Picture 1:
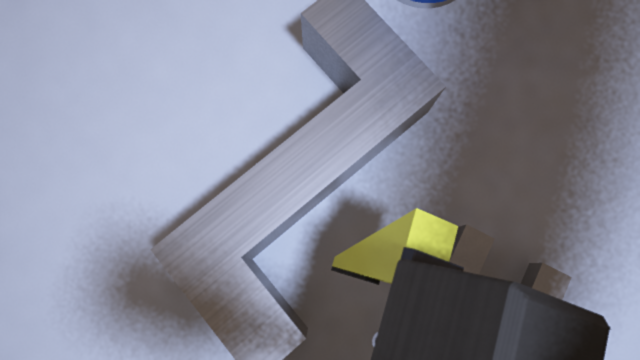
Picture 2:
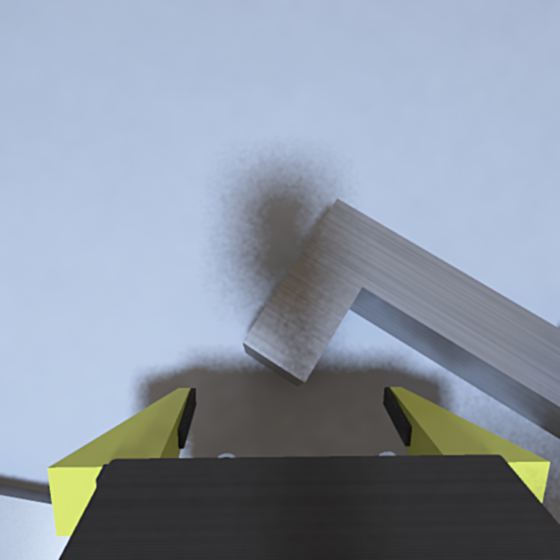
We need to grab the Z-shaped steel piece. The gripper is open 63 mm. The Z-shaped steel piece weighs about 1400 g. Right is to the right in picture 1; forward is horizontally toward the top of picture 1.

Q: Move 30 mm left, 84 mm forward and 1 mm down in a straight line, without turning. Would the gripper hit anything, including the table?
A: Yes
